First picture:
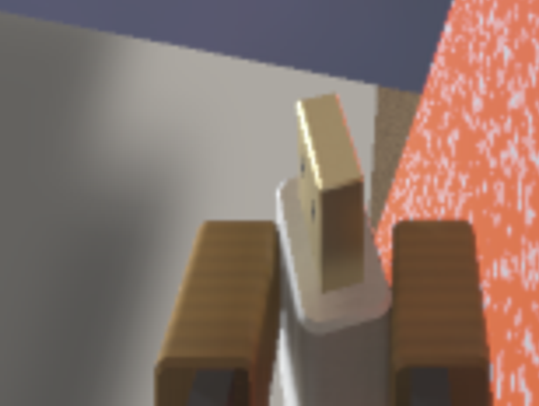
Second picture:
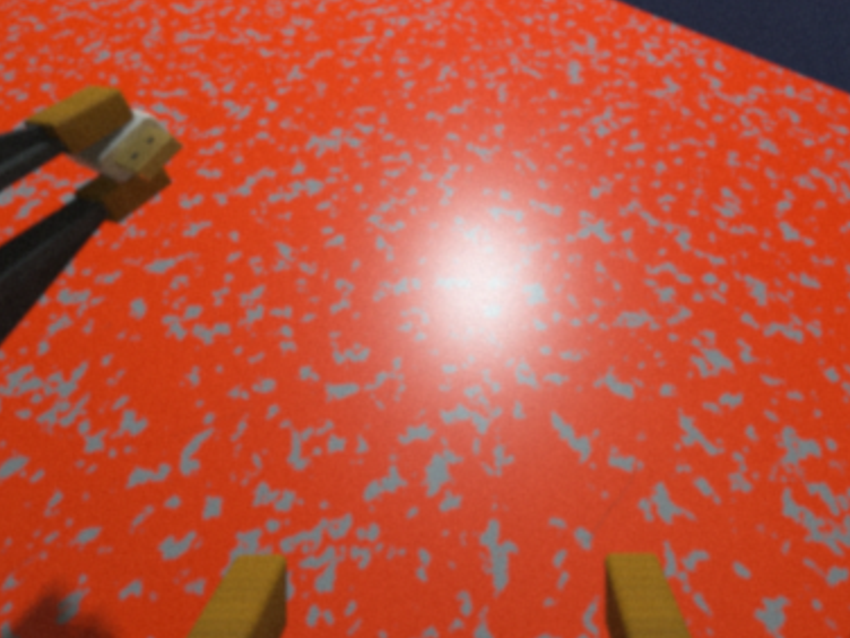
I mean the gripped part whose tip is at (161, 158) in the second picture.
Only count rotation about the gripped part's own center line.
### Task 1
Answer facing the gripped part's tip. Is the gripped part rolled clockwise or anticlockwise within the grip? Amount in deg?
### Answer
anticlockwise, 17 degrees
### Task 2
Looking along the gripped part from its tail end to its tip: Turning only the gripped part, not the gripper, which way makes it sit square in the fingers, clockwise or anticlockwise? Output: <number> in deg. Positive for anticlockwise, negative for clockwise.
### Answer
17
